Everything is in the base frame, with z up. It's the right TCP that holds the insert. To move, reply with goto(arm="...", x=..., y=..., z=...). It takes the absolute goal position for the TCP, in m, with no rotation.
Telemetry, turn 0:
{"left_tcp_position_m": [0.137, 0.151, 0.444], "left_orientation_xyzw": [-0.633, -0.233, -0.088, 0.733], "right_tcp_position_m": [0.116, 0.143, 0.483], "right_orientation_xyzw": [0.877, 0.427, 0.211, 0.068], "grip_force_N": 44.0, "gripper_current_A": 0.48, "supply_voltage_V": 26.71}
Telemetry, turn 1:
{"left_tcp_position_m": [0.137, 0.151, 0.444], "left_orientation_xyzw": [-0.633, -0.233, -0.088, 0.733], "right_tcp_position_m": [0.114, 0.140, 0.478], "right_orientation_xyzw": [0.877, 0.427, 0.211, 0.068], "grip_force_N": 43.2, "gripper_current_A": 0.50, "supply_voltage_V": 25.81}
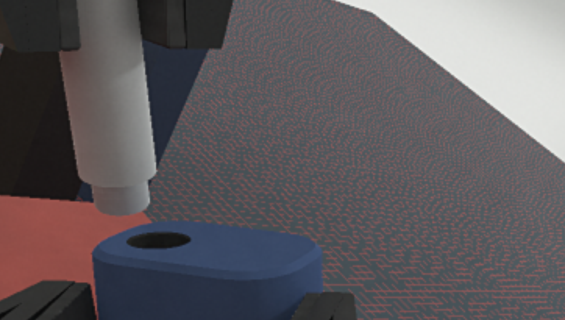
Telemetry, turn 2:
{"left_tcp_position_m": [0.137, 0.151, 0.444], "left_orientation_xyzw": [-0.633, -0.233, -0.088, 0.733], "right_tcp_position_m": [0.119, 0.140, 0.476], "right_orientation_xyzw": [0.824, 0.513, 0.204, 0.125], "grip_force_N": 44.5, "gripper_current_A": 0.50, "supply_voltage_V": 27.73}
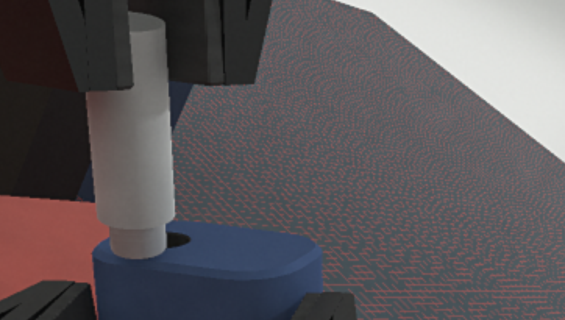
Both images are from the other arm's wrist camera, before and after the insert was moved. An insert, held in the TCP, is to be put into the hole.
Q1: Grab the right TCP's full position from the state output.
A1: [0.119, 0.140, 0.476]
